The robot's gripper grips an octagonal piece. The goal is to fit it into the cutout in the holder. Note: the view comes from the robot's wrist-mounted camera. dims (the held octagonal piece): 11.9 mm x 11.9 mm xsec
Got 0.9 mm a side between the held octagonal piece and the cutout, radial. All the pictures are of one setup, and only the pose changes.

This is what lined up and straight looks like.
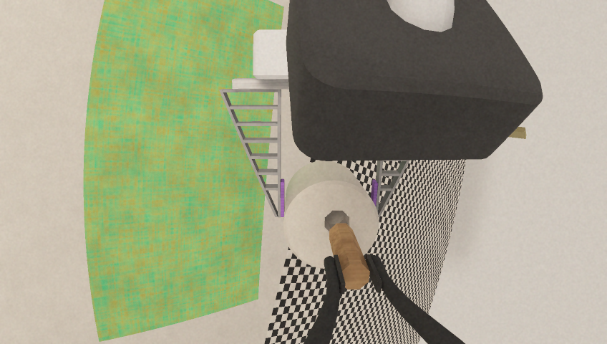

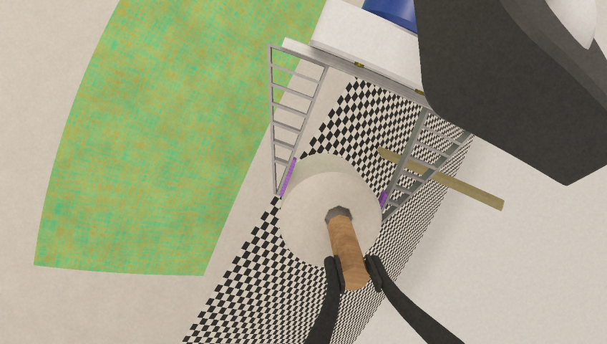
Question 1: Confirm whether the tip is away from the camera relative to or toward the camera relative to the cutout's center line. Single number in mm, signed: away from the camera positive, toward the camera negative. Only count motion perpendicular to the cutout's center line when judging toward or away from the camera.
1.5
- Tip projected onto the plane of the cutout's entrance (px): (338, 222)
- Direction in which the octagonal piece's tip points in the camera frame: [-0.05, -0.37, 0.93]

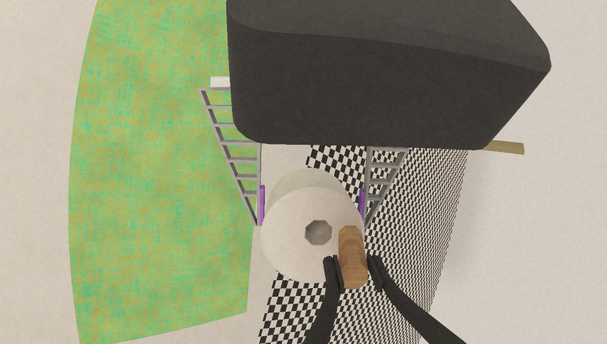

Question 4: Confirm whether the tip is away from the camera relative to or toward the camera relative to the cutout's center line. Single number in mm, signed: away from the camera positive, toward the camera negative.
6.5
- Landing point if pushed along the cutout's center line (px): (349, 235)
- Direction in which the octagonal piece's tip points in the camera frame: [0.10, -0.21, 0.97]

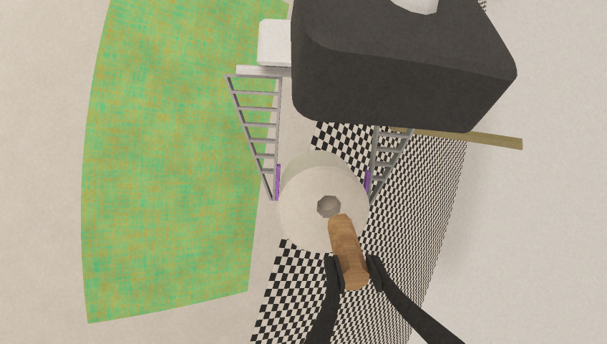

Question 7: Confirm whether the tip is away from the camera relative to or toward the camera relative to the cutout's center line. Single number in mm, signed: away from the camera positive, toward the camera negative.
0.9
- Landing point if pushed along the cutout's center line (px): (333, 207)
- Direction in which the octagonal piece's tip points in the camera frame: [-0.06, -0.41, 0.91]
